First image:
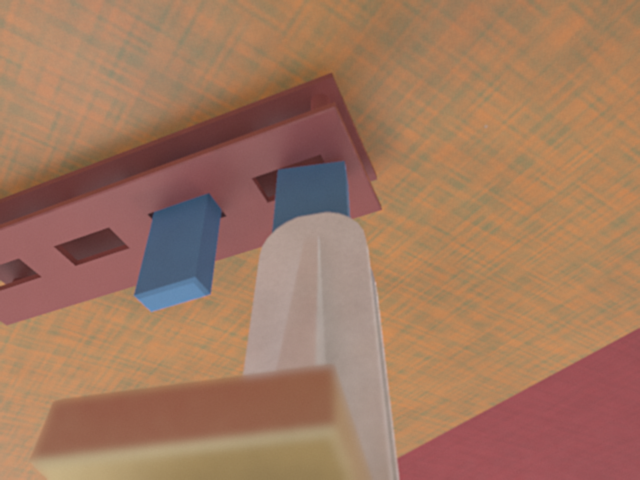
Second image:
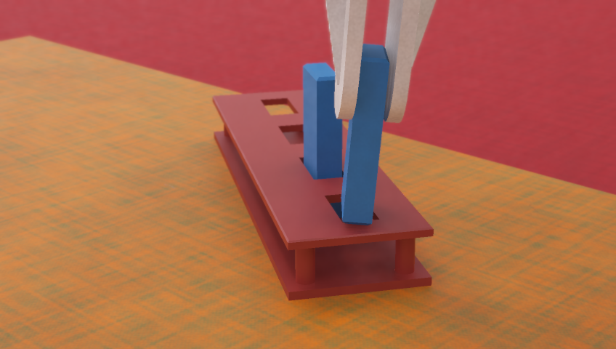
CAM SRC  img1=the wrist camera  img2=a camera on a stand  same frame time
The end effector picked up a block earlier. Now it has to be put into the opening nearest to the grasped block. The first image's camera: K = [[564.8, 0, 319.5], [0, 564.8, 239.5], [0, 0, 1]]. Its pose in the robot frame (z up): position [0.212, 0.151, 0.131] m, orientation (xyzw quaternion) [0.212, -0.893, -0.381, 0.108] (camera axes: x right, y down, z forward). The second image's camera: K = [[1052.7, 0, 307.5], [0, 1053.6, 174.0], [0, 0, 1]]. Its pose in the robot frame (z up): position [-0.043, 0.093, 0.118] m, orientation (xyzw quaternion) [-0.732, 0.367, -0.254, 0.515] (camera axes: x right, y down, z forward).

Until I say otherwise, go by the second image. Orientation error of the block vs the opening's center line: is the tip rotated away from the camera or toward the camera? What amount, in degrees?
1° toward

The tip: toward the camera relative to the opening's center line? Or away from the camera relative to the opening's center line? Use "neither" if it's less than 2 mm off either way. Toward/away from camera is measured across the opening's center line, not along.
Toward

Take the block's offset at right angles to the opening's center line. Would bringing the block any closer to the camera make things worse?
Yes

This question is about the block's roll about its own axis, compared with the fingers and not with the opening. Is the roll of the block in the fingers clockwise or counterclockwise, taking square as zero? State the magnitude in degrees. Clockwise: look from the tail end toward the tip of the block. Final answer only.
3° clockwise

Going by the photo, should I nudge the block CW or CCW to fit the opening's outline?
Nudge it 13° CCW.

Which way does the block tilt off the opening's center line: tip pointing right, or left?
Left

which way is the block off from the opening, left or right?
right

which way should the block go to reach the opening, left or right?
left
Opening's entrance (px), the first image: [293, 179]
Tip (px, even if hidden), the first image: [313, 175]
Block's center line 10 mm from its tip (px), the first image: [313, 198]
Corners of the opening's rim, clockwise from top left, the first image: [251, 178], [320, 154], [334, 180], [267, 202]
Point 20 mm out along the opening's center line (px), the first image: [293, 233]
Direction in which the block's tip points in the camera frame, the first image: [0.00, -0.67, 0.75]
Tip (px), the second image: [355, 213]
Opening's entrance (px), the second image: [351, 207]
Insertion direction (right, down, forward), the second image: [0.01, 0.94, 0.34]
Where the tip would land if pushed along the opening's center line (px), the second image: [355, 215]
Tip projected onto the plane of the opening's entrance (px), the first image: [313, 173]
